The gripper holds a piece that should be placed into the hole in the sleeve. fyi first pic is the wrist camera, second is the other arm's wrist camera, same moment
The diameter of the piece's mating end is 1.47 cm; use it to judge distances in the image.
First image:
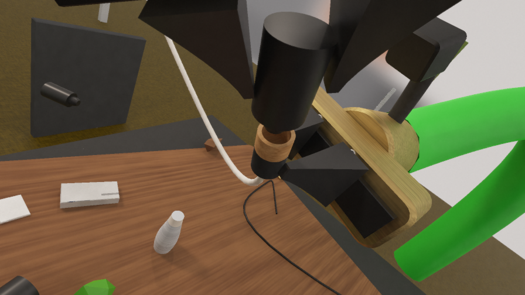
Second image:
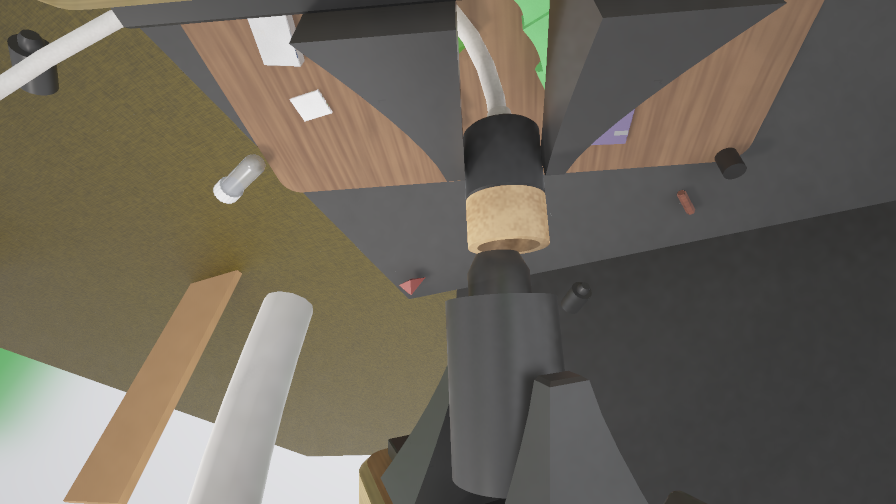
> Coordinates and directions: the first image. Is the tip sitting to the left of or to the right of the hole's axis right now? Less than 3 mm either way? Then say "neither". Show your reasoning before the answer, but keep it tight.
Tip at (274, 126), hole at (276, 132)
Gap along the axis ≈ 1.8 mm
Pushed straight in, it lands at (273, 128)
Its miss has a component of 3.8 px left
Scale that way ≈ 1.99 px/mm
Offset = 3.8 / 1.99 = 1.9 mm
So: neither
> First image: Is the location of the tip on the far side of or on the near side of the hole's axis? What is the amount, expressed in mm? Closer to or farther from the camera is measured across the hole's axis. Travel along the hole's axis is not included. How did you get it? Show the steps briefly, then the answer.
The first image: tip at (274, 126), hole at (276, 132)
The second image: tip at (497, 254), hole at (508, 246)
Let g be the gap along the axis, d the offset away from the first image's camera, and s the offset to the right in the first image
s ≈ -1.9 mm
In the first image it looks 2.7 mm out along the axis: 0.69 g + 0.72 d + 0.01 s = 2.7
In the second image it looks 1.6 mm out along the axis: 0.97 g - 0.17 d - 0.15 s = 1.6
Solving: g = 1.7 mm, d = 2.1 mm
So: 2.1 mm to the far side
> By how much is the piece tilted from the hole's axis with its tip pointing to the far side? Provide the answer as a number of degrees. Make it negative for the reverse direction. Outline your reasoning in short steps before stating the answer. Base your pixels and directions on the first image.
If it were straight, the piece would be seen about 45° from end-on
It's seen about 45° from end-on
Its tail end leans 45 - 45 = 0°
So: 0
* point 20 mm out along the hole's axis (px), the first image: (285, 101)
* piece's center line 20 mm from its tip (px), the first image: (283, 94)
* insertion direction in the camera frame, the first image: [-0.15, 0.62, 0.77]
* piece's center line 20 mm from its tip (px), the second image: (503, 339)
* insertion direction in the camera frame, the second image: [-0.03, -0.97, 0.22]
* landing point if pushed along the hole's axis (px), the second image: (496, 247)
